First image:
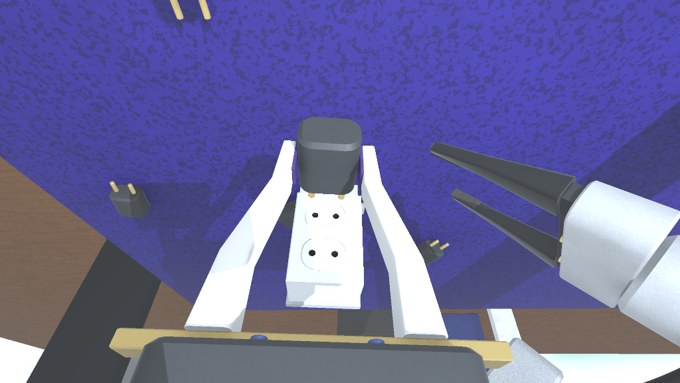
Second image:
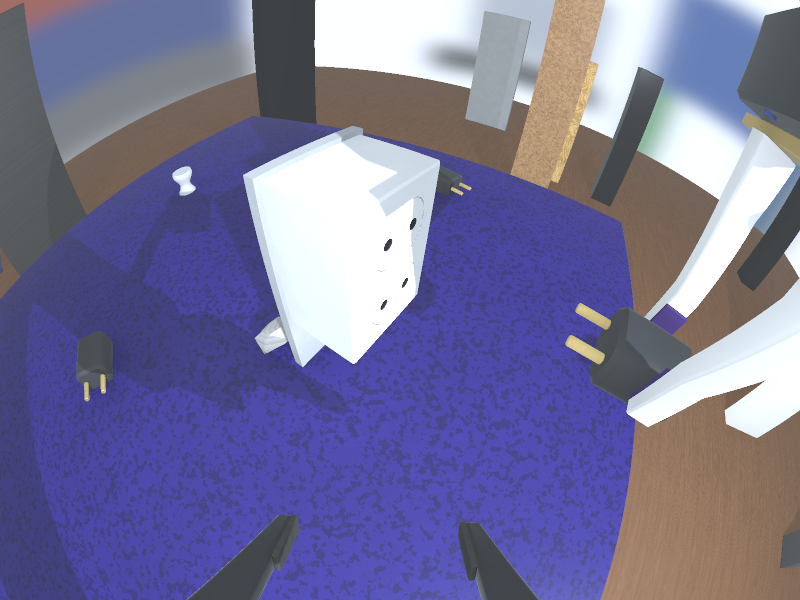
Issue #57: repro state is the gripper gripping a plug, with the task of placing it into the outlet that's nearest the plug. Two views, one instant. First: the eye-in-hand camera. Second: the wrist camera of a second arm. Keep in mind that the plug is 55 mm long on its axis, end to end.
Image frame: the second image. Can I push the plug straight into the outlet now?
Yes. It's lined up and straight, so push it straight in.
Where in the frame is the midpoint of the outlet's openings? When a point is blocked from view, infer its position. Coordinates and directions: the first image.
[323, 253]
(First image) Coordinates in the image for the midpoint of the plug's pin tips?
[326, 196]
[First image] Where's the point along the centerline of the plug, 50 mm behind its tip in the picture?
[329, 137]
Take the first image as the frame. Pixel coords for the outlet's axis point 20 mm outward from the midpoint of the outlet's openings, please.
[324, 241]
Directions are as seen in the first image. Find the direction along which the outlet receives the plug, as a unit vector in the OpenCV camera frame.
[-0.07, 0.63, 0.77]
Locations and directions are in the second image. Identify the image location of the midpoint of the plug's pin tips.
[573, 322]
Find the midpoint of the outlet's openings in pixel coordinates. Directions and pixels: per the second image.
[401, 234]
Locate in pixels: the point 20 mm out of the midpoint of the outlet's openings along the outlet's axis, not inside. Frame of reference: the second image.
[442, 253]
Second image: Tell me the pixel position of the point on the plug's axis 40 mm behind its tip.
[651, 369]
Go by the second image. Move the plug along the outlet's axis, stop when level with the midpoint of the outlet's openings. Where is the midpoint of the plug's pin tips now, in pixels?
[401, 233]
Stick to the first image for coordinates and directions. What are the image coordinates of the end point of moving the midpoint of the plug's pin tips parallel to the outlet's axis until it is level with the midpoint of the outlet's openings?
[323, 253]
